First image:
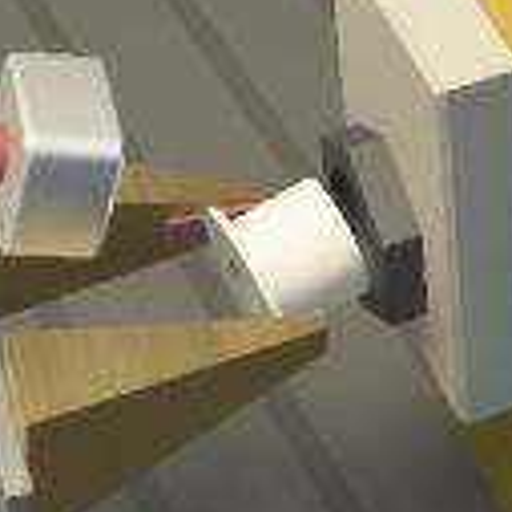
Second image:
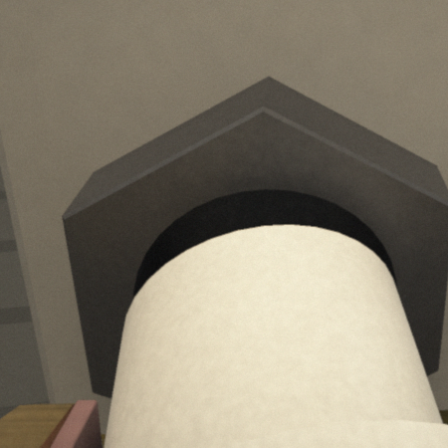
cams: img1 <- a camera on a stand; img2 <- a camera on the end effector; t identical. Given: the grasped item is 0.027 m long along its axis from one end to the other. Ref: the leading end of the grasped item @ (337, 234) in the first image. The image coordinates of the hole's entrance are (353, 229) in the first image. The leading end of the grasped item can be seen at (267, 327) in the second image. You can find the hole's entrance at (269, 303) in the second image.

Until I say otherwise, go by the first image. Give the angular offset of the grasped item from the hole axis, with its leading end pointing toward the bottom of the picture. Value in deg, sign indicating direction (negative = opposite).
-12

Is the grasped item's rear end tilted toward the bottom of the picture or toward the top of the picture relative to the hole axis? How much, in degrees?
down, 12°
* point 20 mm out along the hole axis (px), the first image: (278, 254)
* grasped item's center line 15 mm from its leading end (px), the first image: (285, 264)
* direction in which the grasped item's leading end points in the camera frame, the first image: [0.84, -0.42, 0.35]
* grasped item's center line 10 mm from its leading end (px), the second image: (275, 409)
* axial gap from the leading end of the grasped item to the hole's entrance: 4.2 mm
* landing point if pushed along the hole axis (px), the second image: (269, 302)
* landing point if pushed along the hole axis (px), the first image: (353, 229)

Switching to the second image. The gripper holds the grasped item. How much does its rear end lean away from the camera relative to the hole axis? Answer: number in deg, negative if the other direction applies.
8

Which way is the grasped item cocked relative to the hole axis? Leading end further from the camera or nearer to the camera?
nearer
